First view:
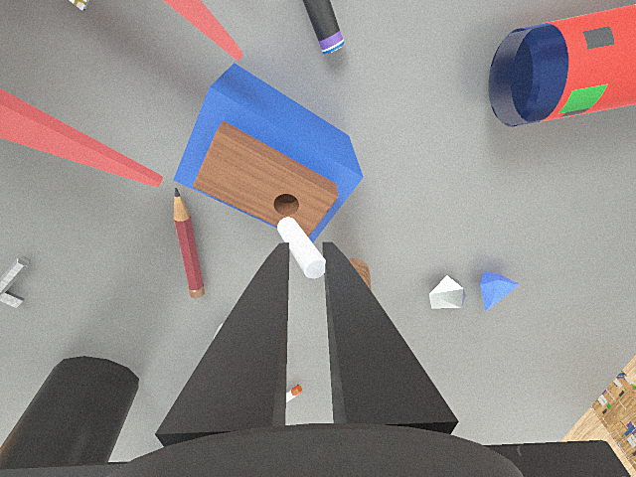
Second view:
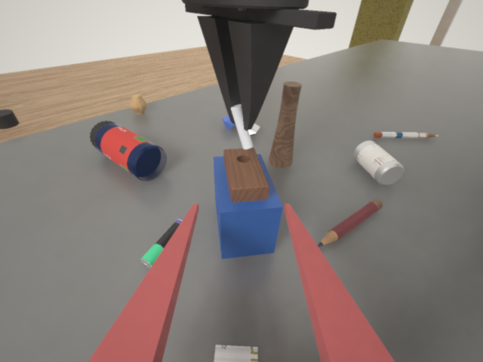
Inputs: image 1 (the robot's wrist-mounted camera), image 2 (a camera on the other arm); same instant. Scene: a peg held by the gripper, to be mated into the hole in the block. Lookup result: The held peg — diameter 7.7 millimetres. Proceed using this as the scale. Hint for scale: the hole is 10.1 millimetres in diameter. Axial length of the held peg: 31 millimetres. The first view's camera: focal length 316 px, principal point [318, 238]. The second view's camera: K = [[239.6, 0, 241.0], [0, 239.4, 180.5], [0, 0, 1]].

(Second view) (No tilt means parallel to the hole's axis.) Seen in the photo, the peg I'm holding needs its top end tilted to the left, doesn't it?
No
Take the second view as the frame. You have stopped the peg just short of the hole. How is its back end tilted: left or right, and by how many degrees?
Left, 19°
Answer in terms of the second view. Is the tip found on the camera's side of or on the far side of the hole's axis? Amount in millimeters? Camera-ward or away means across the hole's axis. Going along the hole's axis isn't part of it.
3 mm to the far side
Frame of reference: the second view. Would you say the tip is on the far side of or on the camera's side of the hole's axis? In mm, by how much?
3 mm to the far side
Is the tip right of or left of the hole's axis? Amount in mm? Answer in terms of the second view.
3 mm right
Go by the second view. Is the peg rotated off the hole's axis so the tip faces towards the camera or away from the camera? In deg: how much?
9° towards
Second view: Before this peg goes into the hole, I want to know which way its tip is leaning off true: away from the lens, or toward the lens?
Toward the lens
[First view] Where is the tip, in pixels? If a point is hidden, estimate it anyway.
[286, 225]
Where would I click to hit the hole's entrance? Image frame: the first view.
[286, 204]
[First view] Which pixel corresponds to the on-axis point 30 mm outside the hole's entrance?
[282, 253]
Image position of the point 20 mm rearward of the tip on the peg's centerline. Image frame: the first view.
[304, 251]
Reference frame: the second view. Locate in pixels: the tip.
[248, 147]
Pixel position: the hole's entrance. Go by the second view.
[243, 158]
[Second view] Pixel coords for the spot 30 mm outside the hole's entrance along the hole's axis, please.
[245, 121]
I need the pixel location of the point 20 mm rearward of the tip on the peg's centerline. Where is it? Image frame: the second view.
[240, 121]
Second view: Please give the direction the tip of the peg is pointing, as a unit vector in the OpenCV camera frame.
[0.28, 0.85, 0.45]
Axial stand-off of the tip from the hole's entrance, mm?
8 mm
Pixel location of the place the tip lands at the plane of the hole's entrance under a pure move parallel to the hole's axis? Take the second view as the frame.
[247, 156]
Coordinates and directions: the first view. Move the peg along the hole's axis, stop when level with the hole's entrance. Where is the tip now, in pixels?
[287, 214]
